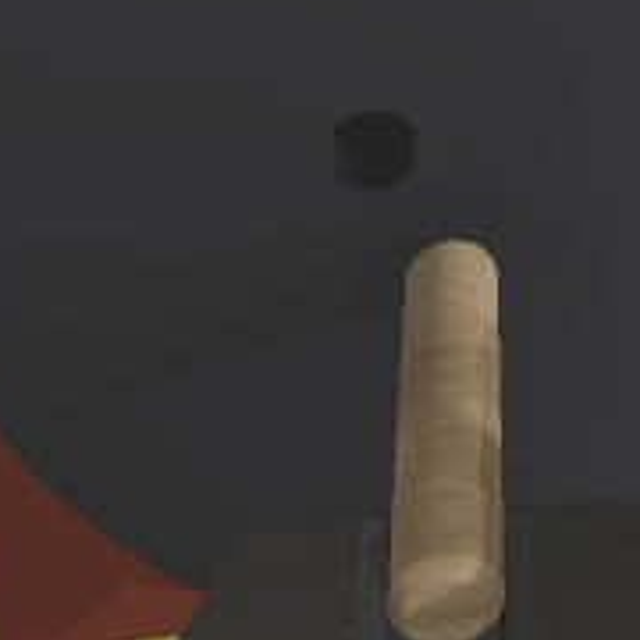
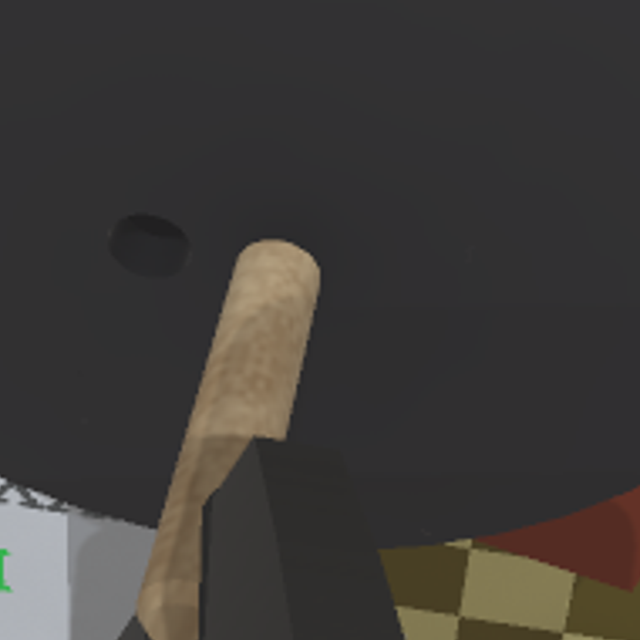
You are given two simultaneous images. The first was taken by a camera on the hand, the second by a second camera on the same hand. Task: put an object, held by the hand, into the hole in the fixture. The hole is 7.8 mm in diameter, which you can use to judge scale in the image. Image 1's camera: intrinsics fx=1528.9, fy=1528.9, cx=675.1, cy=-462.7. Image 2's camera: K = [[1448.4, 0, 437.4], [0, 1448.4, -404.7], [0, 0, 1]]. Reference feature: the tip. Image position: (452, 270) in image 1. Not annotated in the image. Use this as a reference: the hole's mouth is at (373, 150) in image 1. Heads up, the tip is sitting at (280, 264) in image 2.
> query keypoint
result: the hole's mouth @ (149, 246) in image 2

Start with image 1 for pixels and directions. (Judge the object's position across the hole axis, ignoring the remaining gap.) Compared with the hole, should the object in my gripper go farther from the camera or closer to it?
It should go closer to the camera.

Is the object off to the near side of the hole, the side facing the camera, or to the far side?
far

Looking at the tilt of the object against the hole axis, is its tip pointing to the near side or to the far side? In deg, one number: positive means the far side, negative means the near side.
1
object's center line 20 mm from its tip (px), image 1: (448, 468)
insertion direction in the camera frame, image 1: [-0.13, -0.27, 0.95]
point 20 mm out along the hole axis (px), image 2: (79, 451)
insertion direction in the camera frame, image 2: [0.09, -0.39, 0.92]
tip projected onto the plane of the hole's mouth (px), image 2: (284, 246)
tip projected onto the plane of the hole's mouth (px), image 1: (452, 254)
